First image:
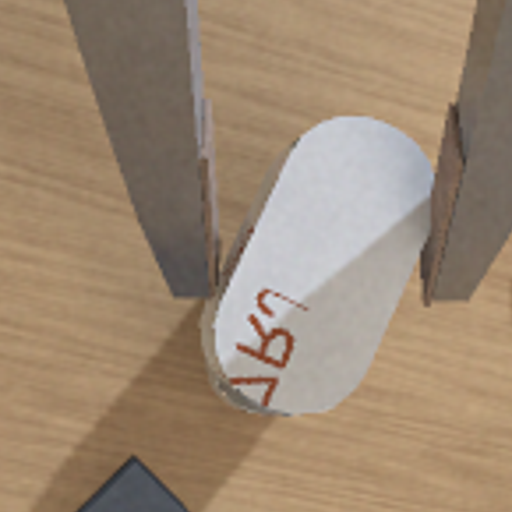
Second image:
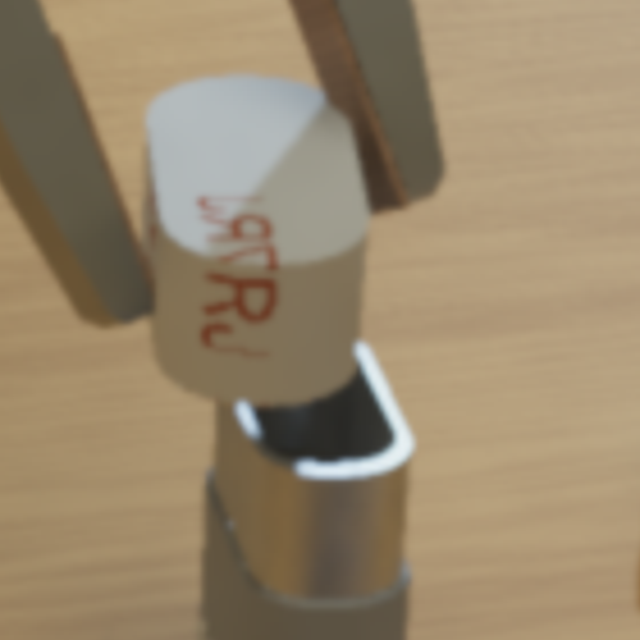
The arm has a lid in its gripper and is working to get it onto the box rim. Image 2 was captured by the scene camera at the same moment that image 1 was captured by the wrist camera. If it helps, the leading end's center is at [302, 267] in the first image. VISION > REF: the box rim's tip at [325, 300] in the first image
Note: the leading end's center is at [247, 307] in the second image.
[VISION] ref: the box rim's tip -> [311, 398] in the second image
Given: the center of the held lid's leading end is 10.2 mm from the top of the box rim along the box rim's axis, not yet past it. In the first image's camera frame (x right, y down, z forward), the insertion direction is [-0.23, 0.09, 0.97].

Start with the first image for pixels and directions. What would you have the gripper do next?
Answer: Swing the lid's tail end 5° toward the top of the picture, pivoting on its leading end. Twist it 6° counterclockwise, as seen from its tail end. Move the lid 6.0 mm right and 3.9 mm toward the bottom of the picture. Then push it straight on.
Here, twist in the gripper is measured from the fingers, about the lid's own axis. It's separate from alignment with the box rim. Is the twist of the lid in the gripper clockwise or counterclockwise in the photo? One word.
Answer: clockwise
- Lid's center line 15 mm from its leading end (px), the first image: [325, 264]
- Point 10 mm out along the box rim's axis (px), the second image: [316, 312]
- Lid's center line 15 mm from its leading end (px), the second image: [255, 181]
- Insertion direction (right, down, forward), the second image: [0.03, 0.85, 0.52]
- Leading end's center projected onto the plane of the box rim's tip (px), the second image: [243, 394]
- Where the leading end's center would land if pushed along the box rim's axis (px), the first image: [286, 274]
